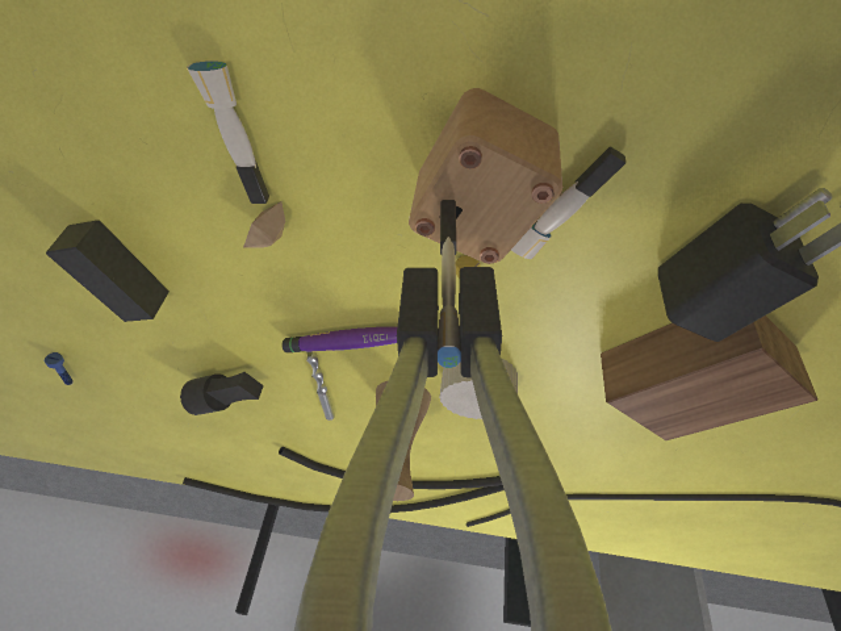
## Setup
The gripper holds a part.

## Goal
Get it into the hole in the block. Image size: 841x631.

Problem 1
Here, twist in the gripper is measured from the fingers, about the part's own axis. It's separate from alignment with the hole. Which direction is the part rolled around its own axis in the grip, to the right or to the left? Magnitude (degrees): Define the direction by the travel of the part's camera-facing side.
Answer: 0°
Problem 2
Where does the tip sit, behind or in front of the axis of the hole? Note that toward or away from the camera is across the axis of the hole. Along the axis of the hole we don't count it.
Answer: in front
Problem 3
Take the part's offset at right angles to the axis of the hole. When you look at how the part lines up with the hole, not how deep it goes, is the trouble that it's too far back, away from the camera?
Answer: No
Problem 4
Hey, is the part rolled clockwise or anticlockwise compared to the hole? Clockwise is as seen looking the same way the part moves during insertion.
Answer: anticlockwise
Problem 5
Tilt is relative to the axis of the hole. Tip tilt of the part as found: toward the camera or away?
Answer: As found, the tip is tilted 7° toward the camera.
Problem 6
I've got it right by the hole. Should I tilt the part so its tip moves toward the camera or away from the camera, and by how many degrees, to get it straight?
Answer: Tip away from the camera, 7°
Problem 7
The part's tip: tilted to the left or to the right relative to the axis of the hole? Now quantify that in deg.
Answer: 6° left
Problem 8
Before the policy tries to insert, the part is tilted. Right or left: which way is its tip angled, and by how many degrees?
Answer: Left, 6 degrees
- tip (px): (448, 207)
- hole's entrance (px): (450, 213)
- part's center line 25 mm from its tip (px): (448, 274)
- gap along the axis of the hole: 0.0007 m
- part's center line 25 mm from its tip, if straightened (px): (439, 266)
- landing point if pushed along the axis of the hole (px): (448, 205)
